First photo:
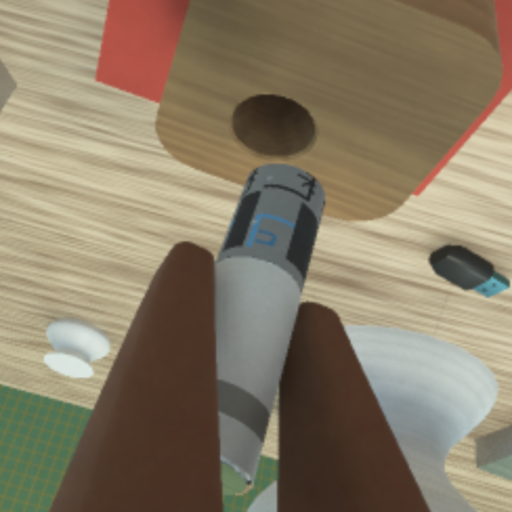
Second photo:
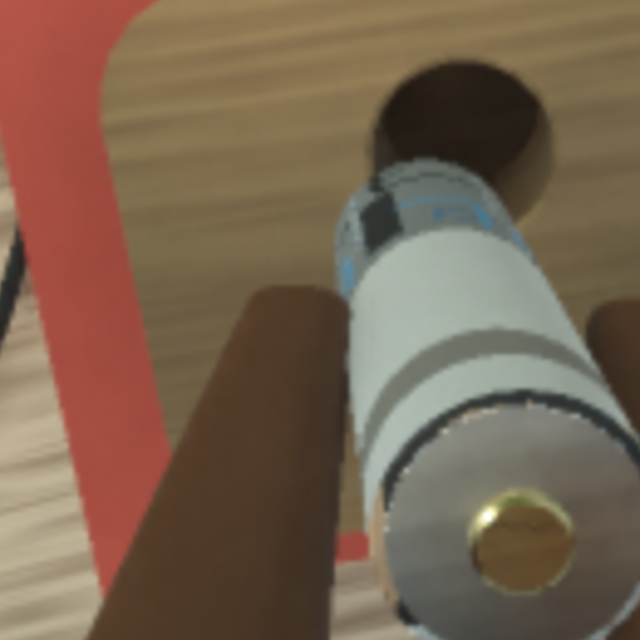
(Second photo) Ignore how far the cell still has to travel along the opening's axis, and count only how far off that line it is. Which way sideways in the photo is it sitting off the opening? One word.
left
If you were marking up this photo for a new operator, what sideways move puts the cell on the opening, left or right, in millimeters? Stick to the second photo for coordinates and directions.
Right, 3.5 mm
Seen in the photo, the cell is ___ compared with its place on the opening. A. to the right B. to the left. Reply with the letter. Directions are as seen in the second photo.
B
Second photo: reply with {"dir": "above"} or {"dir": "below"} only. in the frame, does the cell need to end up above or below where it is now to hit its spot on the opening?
{"dir": "above"}
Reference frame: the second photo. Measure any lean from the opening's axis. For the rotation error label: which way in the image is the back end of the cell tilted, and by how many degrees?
Right, 6°
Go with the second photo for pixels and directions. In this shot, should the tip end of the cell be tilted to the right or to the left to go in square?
It should be tilted to the right.
